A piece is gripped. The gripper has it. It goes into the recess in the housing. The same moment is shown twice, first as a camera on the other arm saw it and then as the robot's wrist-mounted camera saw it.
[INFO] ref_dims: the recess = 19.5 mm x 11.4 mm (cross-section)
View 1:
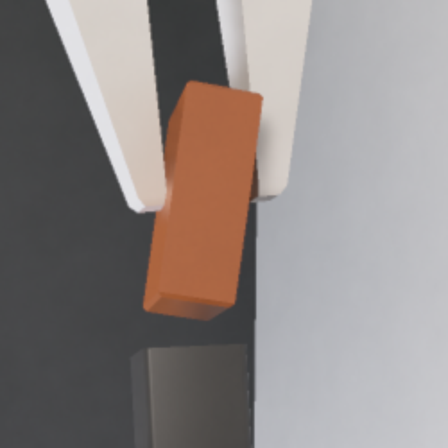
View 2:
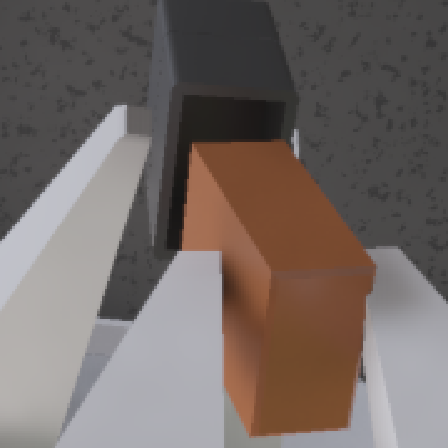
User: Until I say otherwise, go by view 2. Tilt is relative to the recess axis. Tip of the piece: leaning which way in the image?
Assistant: Left
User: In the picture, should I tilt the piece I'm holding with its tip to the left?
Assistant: No
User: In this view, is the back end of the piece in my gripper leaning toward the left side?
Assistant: No
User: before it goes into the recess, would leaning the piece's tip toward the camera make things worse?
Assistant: yes
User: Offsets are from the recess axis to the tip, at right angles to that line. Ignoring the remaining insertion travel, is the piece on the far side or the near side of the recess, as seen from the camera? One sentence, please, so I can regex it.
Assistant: It is on the far side.
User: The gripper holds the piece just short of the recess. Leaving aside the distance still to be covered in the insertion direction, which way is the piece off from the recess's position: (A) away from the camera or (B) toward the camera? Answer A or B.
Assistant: A
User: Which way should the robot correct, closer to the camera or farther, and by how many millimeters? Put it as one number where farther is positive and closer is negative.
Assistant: -1.9 mm
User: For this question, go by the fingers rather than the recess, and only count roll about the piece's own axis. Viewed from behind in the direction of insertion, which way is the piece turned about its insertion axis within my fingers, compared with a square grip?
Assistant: Clockwise
